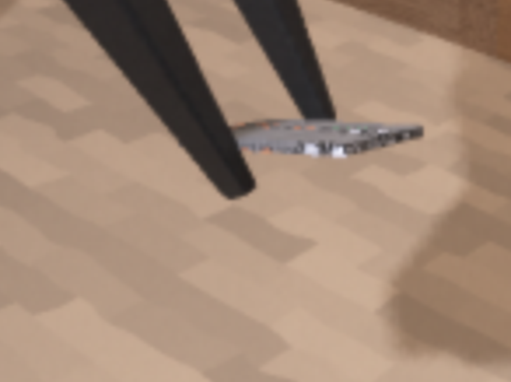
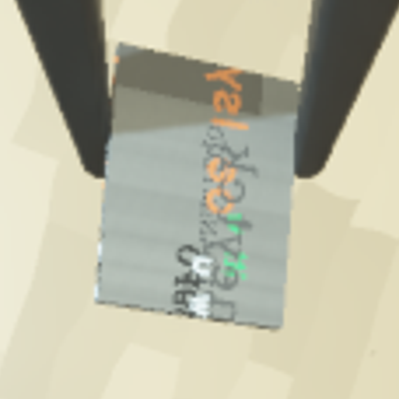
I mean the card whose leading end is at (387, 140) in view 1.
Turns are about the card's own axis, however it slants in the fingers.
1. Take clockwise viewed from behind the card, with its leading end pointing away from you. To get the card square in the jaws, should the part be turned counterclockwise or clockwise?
clockwise
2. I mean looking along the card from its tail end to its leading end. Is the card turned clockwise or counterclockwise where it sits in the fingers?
counterclockwise
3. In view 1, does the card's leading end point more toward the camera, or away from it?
toward
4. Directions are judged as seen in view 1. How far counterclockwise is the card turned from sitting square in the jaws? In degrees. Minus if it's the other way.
-17.7
